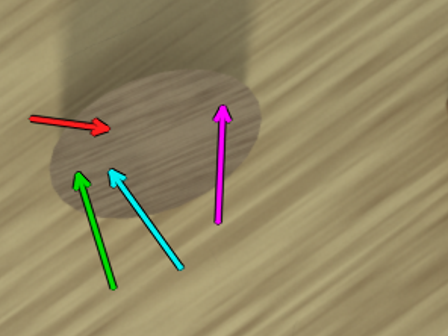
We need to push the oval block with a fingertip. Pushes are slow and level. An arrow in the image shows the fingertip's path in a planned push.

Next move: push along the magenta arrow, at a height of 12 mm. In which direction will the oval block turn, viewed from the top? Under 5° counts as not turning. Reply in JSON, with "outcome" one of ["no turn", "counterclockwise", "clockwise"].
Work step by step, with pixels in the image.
The push goes from [218, 222] to [222, 107].
In the image, it goes mostly up.
The center of mass is at [153, 139].
The push's line passes right of the center of mass.
Pushing up, right of the center of mass, turns it counterclockwise.
Answer: {"outcome": "counterclockwise"}
